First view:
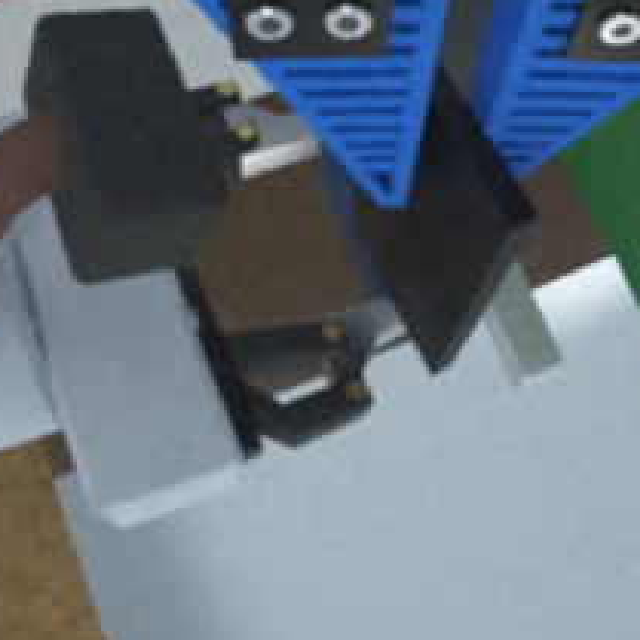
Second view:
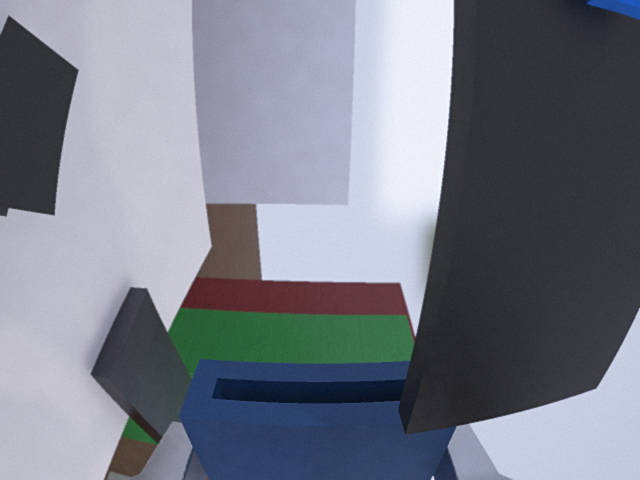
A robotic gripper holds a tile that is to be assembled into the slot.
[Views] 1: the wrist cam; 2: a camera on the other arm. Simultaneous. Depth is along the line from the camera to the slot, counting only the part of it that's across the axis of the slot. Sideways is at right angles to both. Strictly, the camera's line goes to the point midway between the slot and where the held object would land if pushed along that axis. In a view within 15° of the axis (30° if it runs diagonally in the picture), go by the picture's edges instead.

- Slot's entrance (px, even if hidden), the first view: [384, 179]
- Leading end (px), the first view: [400, 297]
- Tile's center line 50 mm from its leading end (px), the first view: [427, 200]
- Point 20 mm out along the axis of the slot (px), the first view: [390, 137]
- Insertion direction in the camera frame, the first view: [0.02, 0.35, 0.94]
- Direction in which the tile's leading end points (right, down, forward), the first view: [0.02, 0.34, 0.94]
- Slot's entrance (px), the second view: [319, 392]
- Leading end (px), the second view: [510, 403]
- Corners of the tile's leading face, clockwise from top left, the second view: [397, 410], [583, 372], [596, 389], [404, 435]
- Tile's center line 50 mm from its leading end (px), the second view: [607, 70]
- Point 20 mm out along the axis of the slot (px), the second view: [319, 302]
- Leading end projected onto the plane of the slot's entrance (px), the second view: [500, 423]
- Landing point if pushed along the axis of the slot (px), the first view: [398, 305]
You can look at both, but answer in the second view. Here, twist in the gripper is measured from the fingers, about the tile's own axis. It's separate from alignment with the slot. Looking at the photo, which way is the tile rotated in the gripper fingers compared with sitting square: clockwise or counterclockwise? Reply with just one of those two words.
counterclockwise
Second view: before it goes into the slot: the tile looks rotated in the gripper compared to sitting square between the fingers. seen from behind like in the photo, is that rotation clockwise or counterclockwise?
counterclockwise
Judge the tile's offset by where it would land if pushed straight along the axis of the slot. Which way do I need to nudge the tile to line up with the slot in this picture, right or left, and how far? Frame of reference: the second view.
Left, 32.8 mm
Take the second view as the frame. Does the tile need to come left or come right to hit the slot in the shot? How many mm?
Left, 32.8 mm
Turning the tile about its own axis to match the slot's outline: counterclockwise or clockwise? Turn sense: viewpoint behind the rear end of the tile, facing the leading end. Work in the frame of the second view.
Clockwise
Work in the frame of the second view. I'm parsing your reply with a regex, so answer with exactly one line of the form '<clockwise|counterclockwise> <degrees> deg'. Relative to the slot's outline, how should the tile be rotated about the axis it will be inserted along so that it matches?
clockwise 4 deg
